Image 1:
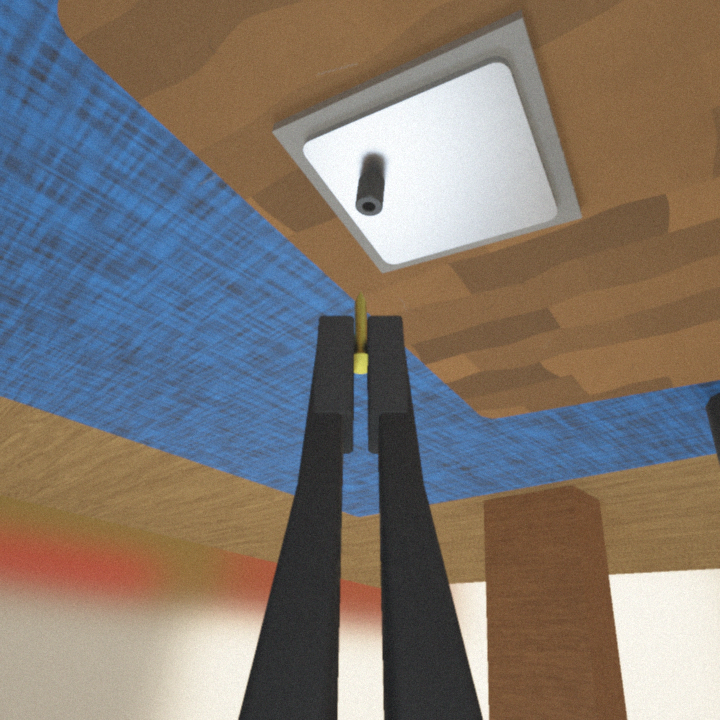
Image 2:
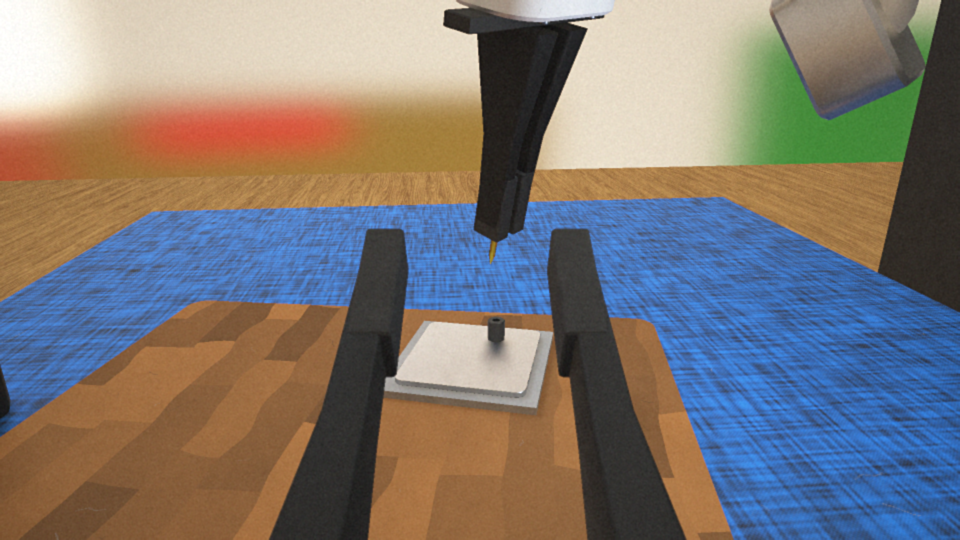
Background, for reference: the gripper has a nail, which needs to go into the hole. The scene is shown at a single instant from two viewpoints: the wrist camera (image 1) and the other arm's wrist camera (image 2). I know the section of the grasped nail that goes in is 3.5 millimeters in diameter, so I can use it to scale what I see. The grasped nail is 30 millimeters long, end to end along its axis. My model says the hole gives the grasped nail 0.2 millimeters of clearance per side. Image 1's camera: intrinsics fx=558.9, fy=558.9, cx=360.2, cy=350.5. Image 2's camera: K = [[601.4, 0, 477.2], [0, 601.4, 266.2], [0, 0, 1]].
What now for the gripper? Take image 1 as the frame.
Tilt the nail's back end 4.0° left and 14.7° away from the camera, pivoting on its tip. Move the nail 4 mm toward the camera. Then guide it straight in.
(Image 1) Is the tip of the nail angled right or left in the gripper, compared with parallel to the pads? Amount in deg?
0.0°
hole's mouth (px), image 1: [368, 207]
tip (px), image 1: [360, 291]
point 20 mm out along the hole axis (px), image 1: [363, 254]
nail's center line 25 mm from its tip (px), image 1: [360, 350]
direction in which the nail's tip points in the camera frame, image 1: [0.00, -0.71, 0.71]
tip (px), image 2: [490, 263]
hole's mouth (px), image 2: [496, 319]
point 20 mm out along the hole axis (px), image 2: [496, 285]
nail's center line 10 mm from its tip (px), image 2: [493, 247]
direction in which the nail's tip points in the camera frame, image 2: [-0.12, 0.83, 0.54]
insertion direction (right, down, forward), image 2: [0.01, 0.94, 0.34]
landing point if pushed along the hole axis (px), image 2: [490, 317]
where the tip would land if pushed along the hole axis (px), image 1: [369, 216]
